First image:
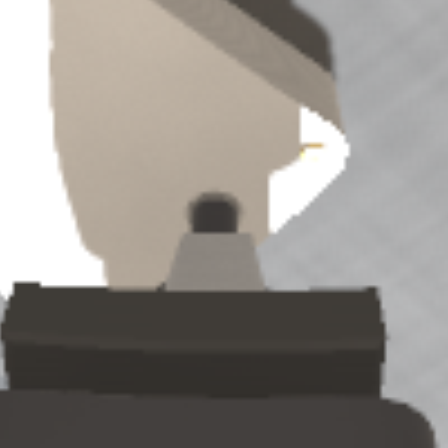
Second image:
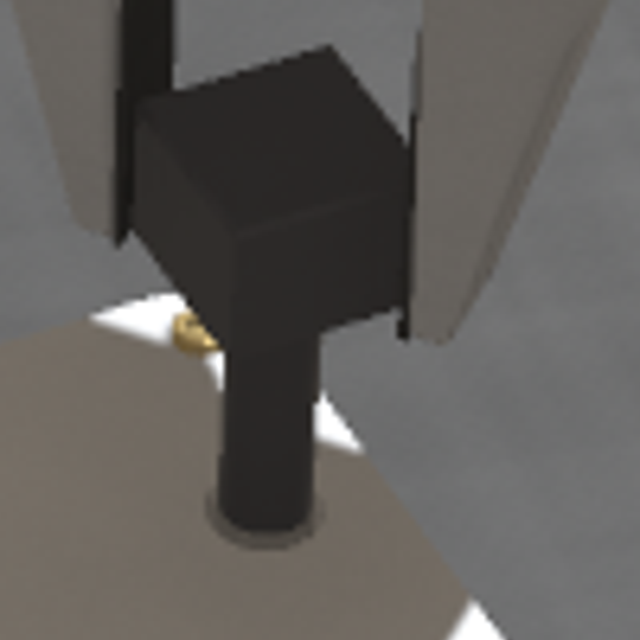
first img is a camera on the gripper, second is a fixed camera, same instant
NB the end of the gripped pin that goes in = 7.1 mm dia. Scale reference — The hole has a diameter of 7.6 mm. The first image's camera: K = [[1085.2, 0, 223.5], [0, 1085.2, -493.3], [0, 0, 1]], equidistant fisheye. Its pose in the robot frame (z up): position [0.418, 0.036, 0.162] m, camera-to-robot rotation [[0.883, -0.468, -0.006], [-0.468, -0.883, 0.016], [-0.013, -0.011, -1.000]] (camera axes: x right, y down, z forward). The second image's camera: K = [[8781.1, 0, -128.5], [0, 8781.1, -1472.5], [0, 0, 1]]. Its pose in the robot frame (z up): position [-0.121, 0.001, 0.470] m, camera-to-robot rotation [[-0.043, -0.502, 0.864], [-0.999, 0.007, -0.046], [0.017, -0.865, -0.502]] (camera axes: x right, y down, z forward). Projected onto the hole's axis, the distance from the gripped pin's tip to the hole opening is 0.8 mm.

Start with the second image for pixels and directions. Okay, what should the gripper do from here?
It's lined up and straight, so slide it straight in.
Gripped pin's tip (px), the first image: [214, 215]
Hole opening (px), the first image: [214, 213]
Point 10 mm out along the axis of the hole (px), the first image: [213, 251]
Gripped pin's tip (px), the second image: [264, 501]
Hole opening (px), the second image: [264, 509]
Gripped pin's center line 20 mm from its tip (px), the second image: [275, 294]
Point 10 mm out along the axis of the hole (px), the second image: [269, 406]
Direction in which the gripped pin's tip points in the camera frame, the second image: [-0.02, 0.86, 0.50]
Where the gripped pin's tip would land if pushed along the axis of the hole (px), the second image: [264, 509]
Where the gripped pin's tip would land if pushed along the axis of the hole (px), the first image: [214, 213]
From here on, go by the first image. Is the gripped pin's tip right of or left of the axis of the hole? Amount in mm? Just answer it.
0 mm
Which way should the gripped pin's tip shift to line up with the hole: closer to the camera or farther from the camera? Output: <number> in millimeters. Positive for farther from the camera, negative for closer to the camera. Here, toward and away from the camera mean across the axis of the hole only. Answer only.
0
